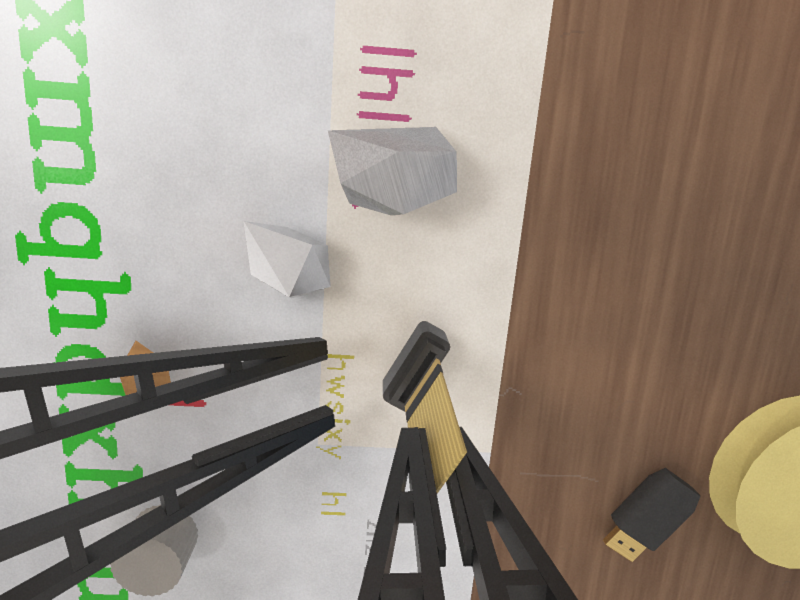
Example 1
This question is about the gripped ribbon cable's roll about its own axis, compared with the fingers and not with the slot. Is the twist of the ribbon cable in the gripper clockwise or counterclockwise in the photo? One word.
clockwise
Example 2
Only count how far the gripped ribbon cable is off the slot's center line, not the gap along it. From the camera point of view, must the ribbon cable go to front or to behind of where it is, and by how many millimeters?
To behind, 1 mm
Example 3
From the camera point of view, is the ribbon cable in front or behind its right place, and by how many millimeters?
In front, 1 mm
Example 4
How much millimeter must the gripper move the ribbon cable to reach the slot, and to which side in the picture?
1 mm to the left
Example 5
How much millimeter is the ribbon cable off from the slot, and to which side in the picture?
1 mm to the right
